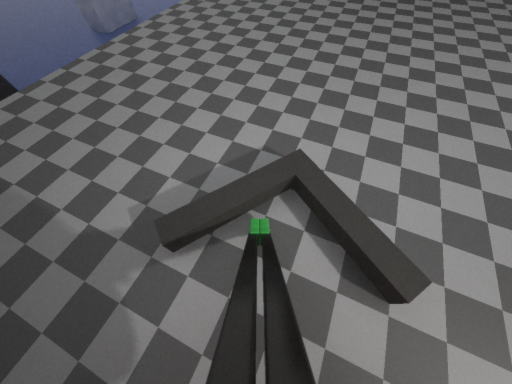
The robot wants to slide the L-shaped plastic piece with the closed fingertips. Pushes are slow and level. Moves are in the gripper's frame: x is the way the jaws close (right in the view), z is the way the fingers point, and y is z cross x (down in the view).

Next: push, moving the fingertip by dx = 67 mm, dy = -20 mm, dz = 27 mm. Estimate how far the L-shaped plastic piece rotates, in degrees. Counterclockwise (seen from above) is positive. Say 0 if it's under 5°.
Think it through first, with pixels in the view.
The push goes from (259, 224) to (336, 187).
In the view, it goes mostly right.
The center of mass is at (286, 208).
The push's line passes through the center of mass.
Pushing right, through the center of mass, slides it with almost no turn.
Answer: 0
